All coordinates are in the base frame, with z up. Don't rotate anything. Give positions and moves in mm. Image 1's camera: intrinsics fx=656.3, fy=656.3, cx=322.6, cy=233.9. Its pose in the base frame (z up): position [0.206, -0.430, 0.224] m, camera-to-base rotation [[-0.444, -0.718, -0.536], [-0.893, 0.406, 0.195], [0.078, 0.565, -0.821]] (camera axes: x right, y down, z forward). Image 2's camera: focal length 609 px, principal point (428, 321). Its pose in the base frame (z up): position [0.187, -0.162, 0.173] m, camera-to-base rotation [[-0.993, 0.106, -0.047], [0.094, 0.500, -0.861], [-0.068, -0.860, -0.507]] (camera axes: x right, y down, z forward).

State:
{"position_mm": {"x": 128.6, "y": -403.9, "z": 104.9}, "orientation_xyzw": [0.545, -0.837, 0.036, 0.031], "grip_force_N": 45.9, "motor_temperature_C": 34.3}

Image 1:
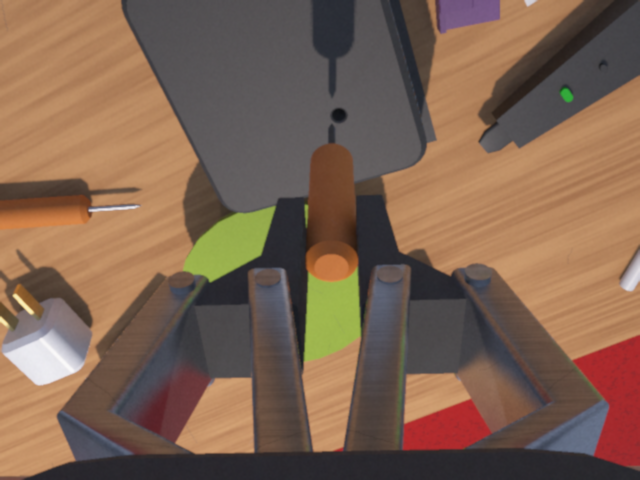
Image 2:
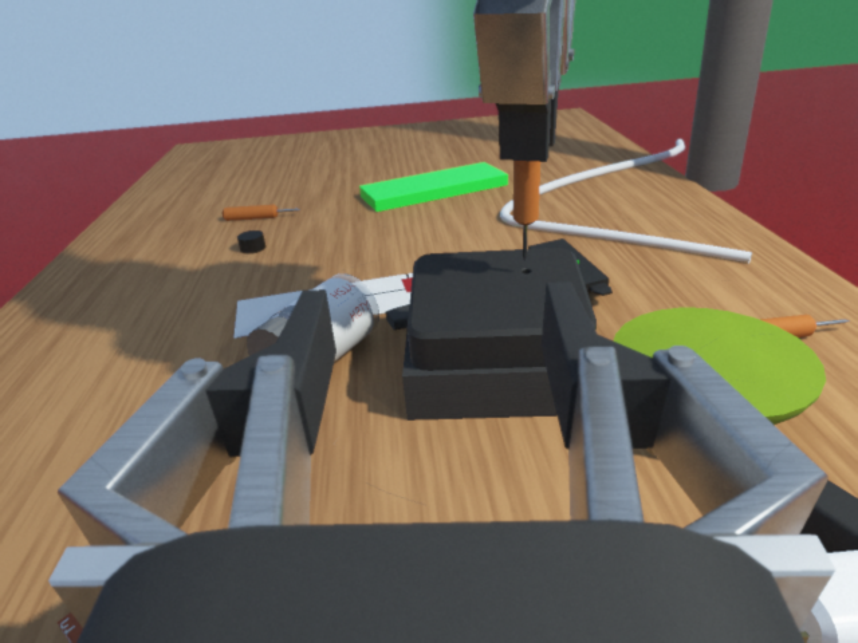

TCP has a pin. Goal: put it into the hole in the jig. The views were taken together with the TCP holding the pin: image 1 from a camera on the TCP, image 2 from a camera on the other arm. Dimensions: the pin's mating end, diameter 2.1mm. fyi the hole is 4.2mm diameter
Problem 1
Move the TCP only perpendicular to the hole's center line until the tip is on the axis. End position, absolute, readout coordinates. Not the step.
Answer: {"x": 127.2, "y": -405.5, "z": 105.1}
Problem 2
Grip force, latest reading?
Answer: 45.9 N
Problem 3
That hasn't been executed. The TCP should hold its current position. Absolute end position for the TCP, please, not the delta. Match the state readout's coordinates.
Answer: {"x": 128.6, "y": -403.9, "z": 104.9}
